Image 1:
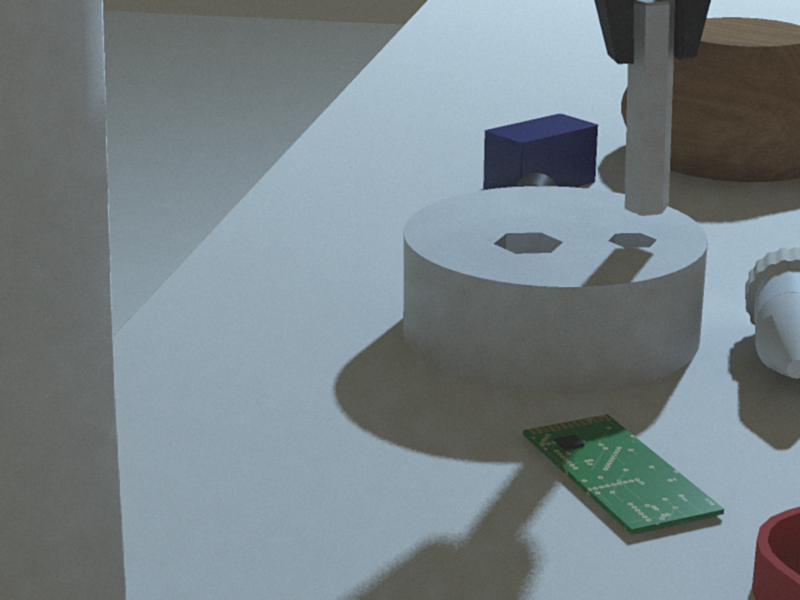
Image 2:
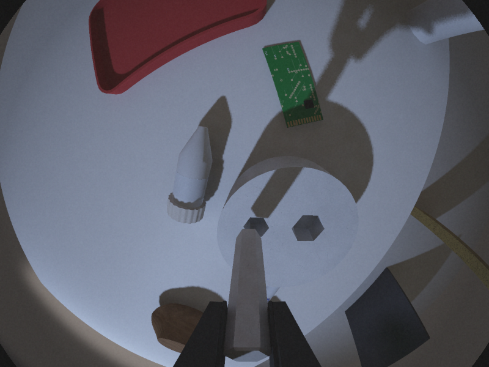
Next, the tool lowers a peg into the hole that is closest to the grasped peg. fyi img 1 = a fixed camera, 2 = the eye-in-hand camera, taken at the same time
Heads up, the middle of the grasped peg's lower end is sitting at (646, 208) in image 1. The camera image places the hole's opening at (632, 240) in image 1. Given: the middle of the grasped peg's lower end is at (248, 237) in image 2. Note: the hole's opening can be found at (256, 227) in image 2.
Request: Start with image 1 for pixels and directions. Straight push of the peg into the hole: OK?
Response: Not yet. Swing the peg's rear end 4° to the far side, pivoting on its tip. Shift the peg 4 mm left and 2 mm to the near side. Then guide it straight in.
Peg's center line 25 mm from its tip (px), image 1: (648, 134)
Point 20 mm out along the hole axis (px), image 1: (636, 180)
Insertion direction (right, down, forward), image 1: [0.00, 0.93, 0.37]
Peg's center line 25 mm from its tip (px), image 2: (248, 266)
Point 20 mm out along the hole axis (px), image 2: (255, 247)
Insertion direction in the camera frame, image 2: [0.08, -0.35, 0.93]
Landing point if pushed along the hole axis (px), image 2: (249, 227)
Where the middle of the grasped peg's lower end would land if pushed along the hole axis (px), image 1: (644, 239)
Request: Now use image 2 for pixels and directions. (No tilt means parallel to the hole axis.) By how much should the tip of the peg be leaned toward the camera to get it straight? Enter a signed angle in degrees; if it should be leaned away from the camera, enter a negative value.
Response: 3°
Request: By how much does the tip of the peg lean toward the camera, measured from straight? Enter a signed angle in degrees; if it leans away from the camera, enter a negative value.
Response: -3°
